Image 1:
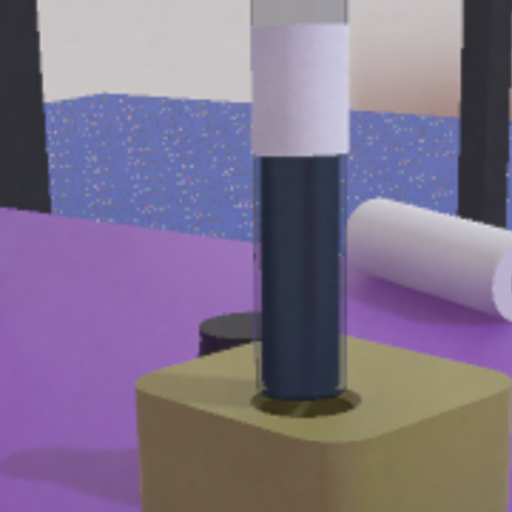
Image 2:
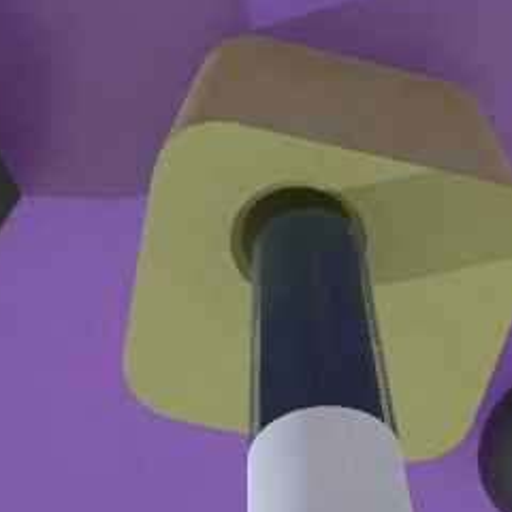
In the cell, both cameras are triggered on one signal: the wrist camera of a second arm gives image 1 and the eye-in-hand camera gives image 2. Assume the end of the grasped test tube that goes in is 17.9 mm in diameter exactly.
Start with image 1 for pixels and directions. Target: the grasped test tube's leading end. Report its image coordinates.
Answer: (301, 392)
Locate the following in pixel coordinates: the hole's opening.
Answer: (305, 400)
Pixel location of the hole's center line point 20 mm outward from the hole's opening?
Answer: (305, 300)
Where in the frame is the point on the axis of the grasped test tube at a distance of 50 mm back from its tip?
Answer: (299, 130)
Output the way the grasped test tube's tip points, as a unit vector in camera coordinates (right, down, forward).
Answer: [0.03, 0.96, 0.28]
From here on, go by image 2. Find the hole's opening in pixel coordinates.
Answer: (298, 243)
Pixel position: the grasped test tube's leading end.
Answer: (309, 252)
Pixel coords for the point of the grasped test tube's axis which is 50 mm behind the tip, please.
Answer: (327, 488)
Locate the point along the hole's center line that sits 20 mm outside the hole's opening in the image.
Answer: (294, 308)
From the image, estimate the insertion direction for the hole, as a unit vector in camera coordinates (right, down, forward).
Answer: [-0.06, -0.35, 0.94]
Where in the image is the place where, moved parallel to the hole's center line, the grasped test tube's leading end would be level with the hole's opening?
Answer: (309, 249)
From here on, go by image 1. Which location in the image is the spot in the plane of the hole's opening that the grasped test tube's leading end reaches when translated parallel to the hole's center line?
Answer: (301, 397)
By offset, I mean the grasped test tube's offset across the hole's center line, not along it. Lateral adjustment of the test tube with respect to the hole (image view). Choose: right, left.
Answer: Right
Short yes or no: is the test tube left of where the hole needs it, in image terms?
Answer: Yes
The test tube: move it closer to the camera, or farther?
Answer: Closer
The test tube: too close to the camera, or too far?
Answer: Too far
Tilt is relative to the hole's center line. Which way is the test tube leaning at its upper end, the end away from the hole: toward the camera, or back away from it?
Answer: Back away from it
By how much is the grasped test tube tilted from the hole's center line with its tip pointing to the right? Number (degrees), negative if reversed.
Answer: 0
